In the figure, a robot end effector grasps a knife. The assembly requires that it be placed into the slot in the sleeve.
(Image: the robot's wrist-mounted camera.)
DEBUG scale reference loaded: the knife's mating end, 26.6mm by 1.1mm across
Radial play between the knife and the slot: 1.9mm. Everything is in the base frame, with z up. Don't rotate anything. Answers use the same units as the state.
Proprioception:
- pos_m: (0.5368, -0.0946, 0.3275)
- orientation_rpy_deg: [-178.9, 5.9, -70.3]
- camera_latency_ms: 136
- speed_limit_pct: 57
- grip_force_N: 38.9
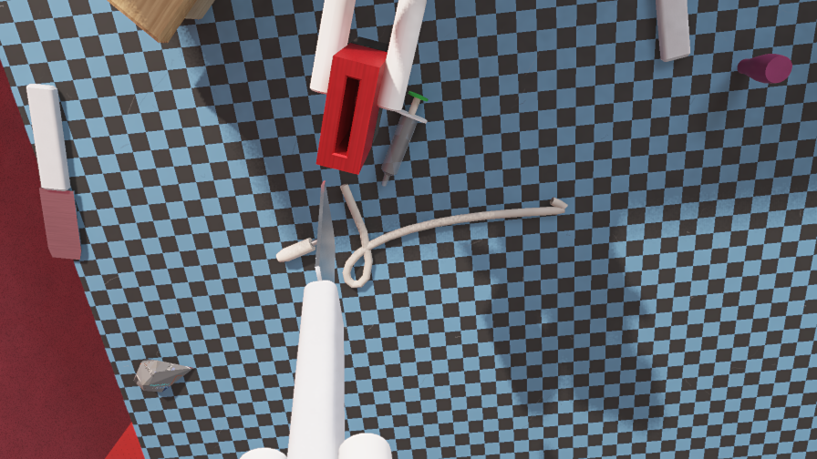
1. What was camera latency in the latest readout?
136 ms
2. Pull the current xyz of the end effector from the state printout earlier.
(0.5368, -0.0946, 0.3275)
